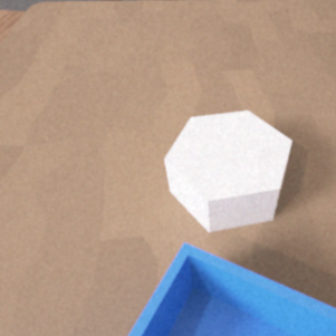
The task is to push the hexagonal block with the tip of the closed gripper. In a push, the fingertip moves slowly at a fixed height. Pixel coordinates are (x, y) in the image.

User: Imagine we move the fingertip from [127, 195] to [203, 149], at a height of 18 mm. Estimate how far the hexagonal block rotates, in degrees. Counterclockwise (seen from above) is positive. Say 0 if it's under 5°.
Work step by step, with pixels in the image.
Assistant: In the image, it goes mostly right.
The center of mass is at [230, 166].
The push's line passes above the center of mass.
Pushing right, above the center of mass, turns it clockwise.
Answer: -27
